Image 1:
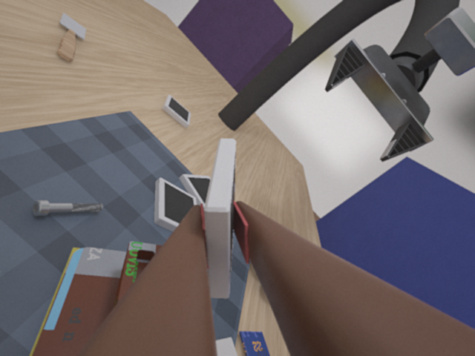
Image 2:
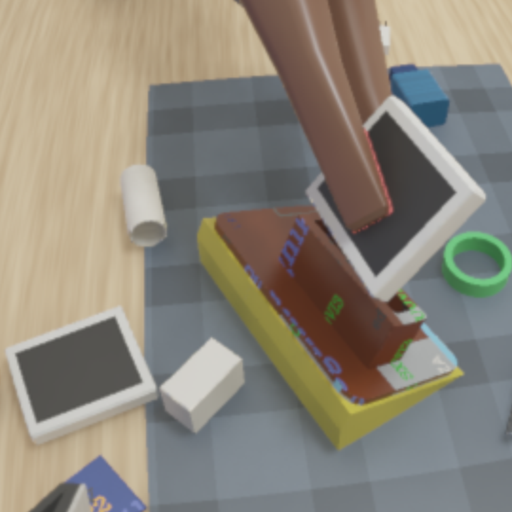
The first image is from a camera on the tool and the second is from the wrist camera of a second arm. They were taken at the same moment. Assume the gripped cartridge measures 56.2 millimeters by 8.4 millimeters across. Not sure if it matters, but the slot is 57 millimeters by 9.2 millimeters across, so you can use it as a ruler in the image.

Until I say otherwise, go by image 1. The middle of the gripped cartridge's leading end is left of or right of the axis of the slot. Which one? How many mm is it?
right, 27.0 mm
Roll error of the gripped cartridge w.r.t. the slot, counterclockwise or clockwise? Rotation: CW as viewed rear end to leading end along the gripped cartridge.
clockwise
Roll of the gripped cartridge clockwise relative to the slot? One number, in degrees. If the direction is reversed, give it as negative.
+12
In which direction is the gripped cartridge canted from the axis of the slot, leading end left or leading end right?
right
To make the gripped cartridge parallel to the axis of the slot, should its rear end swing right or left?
right
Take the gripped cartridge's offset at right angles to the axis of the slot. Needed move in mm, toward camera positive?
24.6 mm
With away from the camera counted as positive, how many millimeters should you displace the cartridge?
-24.6 mm
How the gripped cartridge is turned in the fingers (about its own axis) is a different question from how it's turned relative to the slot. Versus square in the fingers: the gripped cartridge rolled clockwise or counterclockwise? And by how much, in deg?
clockwise, 12°
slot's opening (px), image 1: (140, 298)
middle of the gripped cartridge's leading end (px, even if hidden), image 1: (224, 248)
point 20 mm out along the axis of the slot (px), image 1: (149, 272)
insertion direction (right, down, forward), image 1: [-0.37, 0.78, 0.50]
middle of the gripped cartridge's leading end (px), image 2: (342, 244)
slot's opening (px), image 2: (360, 263)
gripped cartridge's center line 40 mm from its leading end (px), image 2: (421, 158)
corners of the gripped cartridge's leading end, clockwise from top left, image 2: (306, 194), (317, 199), (383, 301), (371, 296)
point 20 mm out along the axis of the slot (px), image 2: (381, 224)
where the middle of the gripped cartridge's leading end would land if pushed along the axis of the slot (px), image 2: (315, 299)
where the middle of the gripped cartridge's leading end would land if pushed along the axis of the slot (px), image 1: (207, 279)
